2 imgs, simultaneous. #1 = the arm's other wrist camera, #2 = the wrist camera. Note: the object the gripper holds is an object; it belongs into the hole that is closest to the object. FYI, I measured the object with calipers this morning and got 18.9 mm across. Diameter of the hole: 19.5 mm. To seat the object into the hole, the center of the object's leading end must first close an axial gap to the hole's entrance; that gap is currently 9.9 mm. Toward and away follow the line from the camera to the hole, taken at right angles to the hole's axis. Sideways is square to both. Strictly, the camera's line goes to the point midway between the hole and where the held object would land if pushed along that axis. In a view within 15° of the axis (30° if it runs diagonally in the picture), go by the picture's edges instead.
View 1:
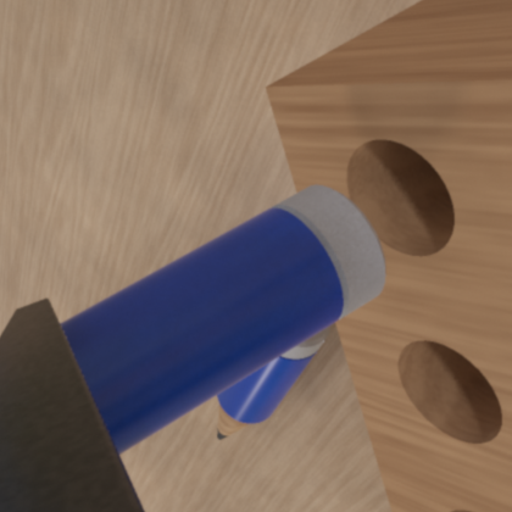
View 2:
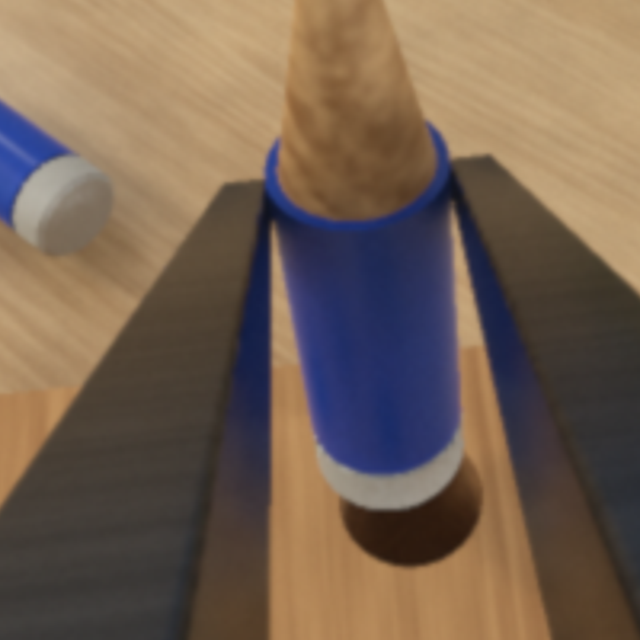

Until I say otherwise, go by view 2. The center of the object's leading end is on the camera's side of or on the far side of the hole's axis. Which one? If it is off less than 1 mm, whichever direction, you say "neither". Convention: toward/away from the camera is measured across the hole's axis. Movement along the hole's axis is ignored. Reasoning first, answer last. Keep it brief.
View 2: leading end at [390, 448], hole at [411, 496]
View 1: leading end at [344, 239], hole at [398, 198]
Let g be the gap along the axis, d the offset away from view 2's camera, and s the offset to the right in view 2
s ≈ -2.1 mm
In view 2 it looks 6.2 mm out along the axis: 0.38 g + 0.92 d + 0.01 s = 6.2
In view 1 it looks 9.6 mm out along the axis: 0.75 g + 0.57 d - 0.34 s = 9.6
Solving: g = 9.8 mm, d = 2.7 mm
Answer: far side
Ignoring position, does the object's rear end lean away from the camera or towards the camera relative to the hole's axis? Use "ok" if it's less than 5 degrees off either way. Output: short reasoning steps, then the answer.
If it were straight, the object would be seen about 25° from end-on
It's seen about 34° from end-on
Its rear end leans 34 - 25 = 9° away from the camera, so its leading end points towards the camera
Answer: away
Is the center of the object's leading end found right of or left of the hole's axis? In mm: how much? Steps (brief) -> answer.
Leading end at [390, 448], hole at [411, 496]
Gap along the axis ≈ 9.9 mm
Pushed straight in, it lands at [394, 479]
Its miss has a component of 15.4 px left
Scale that way ≈ 7.4 px/mm
Offset = 15.4 / 7.4 = 2.1 mm
Answer: left, 2.1 mm
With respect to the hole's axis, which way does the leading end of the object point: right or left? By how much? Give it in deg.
right, 1 degree
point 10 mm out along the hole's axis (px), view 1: [354, 229]
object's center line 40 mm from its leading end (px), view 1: [116, 372]
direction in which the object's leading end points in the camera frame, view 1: [0.84, -0.44, 0.31]
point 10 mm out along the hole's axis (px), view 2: [408, 465]
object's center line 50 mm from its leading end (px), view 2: [358, 173]
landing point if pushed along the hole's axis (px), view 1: [387, 209]
